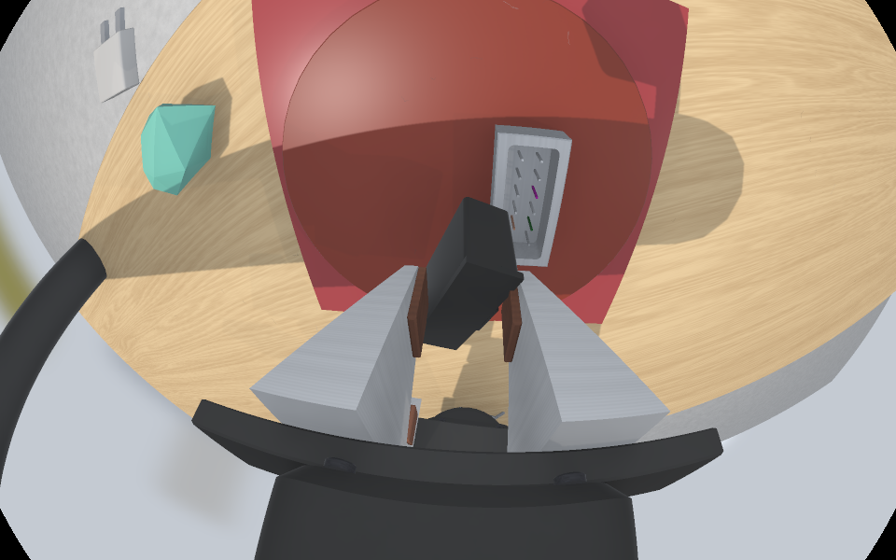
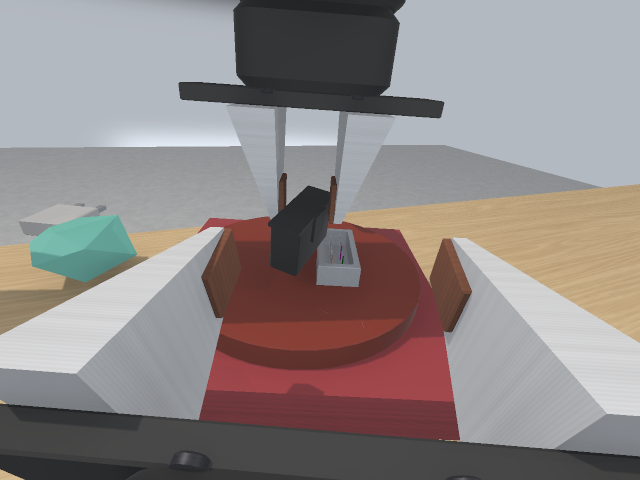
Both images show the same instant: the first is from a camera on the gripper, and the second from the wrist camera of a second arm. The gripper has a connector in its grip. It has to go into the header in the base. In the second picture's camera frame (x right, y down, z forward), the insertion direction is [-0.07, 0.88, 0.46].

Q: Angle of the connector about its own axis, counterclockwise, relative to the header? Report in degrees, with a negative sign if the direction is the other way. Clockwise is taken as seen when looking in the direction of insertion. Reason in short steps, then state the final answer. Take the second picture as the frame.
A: Across its leading end, its midline runs from (288, 244) to (312, 254)
Matched to the header, that would run from (286, 247) to (314, 250)
So it's rolled about 23° clockwise
Answer: -23
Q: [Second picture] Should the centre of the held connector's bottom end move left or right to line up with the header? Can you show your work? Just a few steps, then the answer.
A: Leading end at (300, 249), header at (337, 245)
Gap along the axis ≈ 3.8 mm
Pushed straight in, it lands at (300, 255)
Its miss has a component of 36.1 px left
Scale that way ≈ 1.83 px/mm
Offset = 36.1 / 1.83 = 19.7 mm
Answer: right
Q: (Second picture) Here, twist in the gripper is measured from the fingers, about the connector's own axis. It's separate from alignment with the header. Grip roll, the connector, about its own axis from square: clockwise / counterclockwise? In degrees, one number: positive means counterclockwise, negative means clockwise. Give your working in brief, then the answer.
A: Across its leading end, its midline runs from (288, 244) to (312, 254)
Square in the fingers, that would run from (286, 248) to (314, 250)
So it's rolled about 23° clockwise
Answer: -23
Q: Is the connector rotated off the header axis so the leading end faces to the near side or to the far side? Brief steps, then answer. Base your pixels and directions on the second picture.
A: If it were straight, the connector would be seen about 61° from end-on
It's seen about 51° from end-on
Its tail end leans 61 - 51 = 10° to the near side, so its leading end points to the far side
Answer: far side
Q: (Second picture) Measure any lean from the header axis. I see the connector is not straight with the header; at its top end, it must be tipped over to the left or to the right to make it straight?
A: It must be tipped to the left.
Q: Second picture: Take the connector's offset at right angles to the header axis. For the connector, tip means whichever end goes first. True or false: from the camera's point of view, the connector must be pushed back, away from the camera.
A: True
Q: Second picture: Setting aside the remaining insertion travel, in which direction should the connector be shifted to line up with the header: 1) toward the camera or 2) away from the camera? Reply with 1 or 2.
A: 2
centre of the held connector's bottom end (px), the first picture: (460, 247)
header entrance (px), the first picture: (527, 207)
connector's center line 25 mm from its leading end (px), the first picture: (460, 312)
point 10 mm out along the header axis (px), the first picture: (531, 223)
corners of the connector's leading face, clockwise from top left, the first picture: (464, 194), (510, 211), (457, 286), (420, 276)
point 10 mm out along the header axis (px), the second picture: (338, 229)
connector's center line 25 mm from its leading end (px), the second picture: (304, 208)
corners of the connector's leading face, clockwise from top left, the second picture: (304, 226), (327, 234), (295, 277), (268, 266)
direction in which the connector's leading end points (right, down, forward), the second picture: [-0.11, 0.78, 0.62]
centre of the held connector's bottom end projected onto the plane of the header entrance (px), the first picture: (461, 240)
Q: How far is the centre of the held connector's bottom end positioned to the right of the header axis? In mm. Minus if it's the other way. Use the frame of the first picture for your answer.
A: -22.2
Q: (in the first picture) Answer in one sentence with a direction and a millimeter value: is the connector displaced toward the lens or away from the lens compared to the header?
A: It is displaced 10.5 mm away from the lens.
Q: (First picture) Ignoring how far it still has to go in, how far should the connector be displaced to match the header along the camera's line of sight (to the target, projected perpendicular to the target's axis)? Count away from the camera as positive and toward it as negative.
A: -10.5 mm
